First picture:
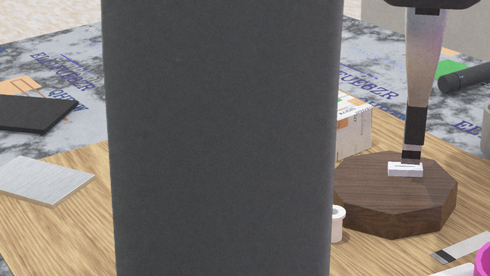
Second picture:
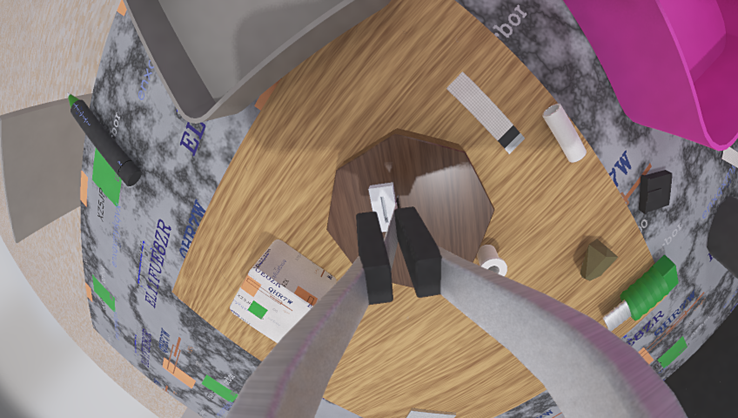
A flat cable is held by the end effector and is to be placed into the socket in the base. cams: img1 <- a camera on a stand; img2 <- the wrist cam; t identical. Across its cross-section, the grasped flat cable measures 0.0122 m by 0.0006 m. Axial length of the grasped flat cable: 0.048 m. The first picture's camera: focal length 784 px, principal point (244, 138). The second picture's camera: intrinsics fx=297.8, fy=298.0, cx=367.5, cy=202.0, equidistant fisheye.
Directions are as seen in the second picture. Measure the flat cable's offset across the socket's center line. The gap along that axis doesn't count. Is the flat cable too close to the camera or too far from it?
Too close
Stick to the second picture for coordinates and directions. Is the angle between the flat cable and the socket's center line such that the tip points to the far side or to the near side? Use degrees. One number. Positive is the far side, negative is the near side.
1
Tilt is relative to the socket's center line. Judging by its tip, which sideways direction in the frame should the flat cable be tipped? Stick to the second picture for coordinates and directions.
Left
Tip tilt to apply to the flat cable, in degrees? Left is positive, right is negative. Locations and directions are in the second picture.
+3°
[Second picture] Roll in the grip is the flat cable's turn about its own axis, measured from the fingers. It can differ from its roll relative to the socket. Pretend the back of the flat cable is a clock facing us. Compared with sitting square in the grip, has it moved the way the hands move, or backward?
It has moved backward, 5°.
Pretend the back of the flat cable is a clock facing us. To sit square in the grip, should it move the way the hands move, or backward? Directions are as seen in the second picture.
It should move the way the hands move, 5°.
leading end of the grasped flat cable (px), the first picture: (410, 164)
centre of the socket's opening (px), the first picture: (405, 166)
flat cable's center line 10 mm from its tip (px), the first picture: (411, 150)
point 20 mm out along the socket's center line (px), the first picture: (406, 139)
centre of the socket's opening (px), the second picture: (384, 209)
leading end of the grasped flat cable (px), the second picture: (400, 207)
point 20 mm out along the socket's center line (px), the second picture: (379, 229)
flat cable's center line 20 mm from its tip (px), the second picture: (395, 226)
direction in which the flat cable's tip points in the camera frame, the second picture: [0.19, -0.34, 0.92]
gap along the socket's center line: 5.9 mm
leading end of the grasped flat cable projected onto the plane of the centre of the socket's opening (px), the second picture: (401, 202)
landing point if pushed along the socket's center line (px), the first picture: (409, 172)
